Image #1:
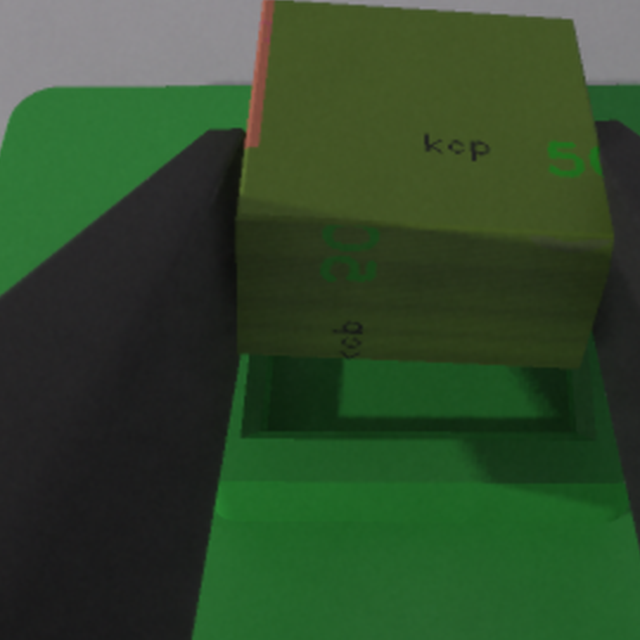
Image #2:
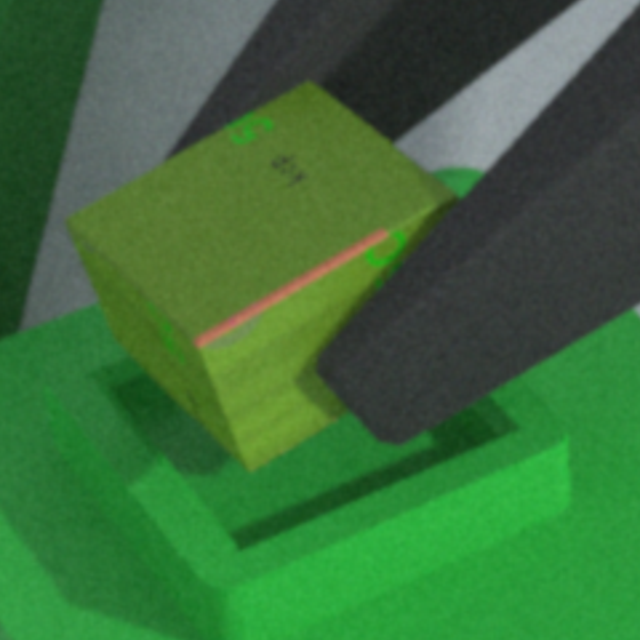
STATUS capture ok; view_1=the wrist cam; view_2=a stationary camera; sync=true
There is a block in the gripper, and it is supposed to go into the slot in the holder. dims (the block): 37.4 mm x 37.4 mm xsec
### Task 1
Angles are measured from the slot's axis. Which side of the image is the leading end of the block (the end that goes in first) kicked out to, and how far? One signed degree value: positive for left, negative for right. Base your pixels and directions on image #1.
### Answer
7°
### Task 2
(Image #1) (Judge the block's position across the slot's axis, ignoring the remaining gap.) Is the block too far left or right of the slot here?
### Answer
left
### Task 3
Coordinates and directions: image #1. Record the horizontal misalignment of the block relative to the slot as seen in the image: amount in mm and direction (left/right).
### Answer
1.4 mm left
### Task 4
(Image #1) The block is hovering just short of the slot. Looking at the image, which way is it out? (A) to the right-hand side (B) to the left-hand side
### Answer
B
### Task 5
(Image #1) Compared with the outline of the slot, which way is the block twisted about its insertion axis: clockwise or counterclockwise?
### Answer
It's twisted counterclockwise.
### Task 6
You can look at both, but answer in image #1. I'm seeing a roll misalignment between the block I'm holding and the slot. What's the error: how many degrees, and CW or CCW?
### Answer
2° CCW
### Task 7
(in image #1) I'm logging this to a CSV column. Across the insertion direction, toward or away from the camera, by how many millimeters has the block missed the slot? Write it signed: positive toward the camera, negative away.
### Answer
0.9
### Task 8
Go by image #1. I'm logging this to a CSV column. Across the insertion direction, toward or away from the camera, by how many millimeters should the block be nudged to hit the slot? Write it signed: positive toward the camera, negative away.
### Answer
-0.9
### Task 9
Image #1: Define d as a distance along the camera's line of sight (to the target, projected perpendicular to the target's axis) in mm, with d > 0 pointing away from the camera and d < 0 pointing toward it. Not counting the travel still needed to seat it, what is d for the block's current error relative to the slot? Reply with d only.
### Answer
-0.9
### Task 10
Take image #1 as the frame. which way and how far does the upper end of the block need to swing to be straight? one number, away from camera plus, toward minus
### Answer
-9°
